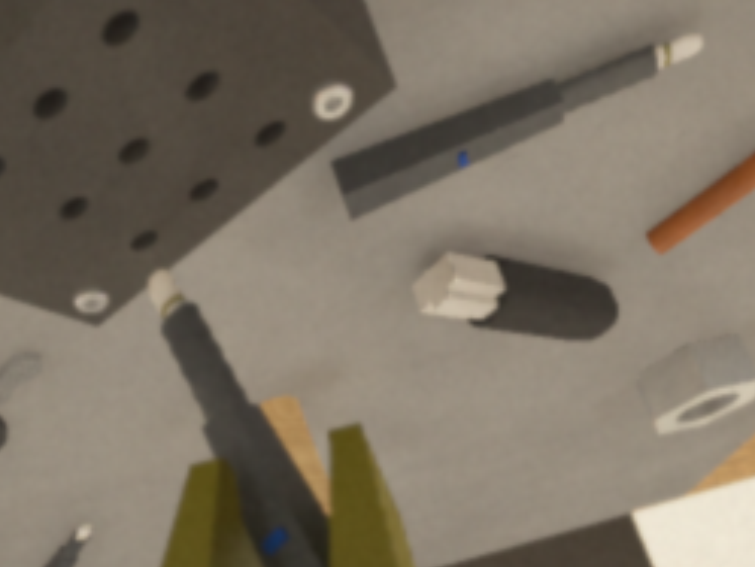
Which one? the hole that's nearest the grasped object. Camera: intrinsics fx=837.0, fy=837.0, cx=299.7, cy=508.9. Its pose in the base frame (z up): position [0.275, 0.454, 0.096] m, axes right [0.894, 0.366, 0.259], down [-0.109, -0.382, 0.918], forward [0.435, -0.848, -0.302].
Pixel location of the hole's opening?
[144, 240]
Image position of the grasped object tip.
[157, 278]
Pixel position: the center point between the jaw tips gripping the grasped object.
[300, 484]
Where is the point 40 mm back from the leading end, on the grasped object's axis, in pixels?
[297, 542]
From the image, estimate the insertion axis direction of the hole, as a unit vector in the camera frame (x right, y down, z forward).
[-0.26, -0.92, 0.30]
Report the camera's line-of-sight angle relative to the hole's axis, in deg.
53°
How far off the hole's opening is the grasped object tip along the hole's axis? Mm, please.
5.2 mm
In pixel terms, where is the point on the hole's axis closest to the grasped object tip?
[152, 275]
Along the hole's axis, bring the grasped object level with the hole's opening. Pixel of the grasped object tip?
[149, 243]
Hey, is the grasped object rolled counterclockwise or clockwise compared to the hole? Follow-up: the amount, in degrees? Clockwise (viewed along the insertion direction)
Unclear from this view: probably between 6° clockwise and 29° counterclockwise. I'd look again from closer, or from another side.
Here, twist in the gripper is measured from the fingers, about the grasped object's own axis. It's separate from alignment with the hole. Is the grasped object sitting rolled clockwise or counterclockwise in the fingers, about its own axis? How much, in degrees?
Unclear from this view: probably between 8° counterclockwise and 43° counterclockwise. A closer look or another angle would help.
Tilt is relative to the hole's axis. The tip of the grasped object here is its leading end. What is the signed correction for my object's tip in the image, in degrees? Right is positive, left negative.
11°
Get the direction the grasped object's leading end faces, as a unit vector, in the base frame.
[-0.12, -0.21, -0.97]
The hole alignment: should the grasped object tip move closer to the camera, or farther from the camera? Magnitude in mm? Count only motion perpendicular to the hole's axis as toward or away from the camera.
closer, 0.8 mm
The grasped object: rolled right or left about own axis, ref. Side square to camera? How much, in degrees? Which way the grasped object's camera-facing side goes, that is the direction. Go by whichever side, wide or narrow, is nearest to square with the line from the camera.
Unclear from this view: probably between 55° left and 21° left. I'd look again from closer, or from another side.
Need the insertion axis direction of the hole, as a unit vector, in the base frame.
[0.00, 0.00, -1.00]
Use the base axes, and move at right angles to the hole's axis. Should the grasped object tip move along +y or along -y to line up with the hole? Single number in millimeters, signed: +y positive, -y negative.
0.5
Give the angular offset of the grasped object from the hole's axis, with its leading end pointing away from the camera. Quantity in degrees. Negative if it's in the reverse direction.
9
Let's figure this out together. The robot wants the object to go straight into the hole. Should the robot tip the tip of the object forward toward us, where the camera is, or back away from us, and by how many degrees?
Forward toward us, 9 degrees.
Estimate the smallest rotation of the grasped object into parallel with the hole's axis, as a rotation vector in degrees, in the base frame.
[12, -7, 0]
